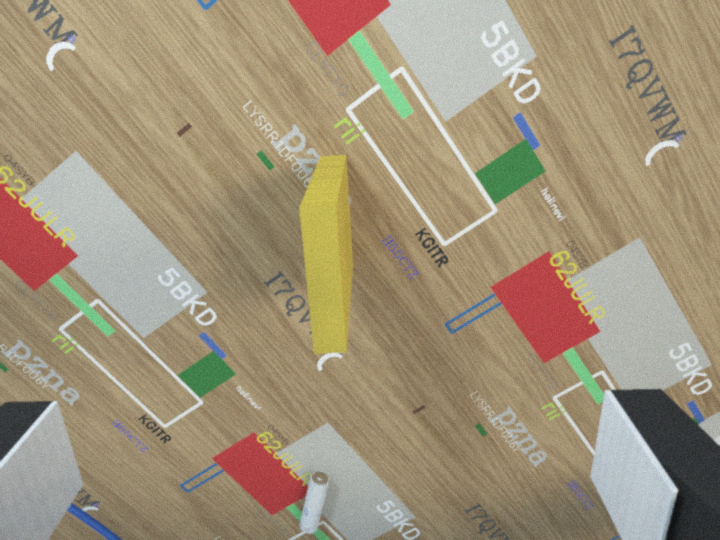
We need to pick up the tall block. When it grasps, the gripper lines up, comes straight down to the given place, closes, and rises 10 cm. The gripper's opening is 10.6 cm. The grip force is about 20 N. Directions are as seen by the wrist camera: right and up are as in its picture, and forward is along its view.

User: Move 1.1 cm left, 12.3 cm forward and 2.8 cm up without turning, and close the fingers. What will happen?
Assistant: The fingers miss it, and close on air.
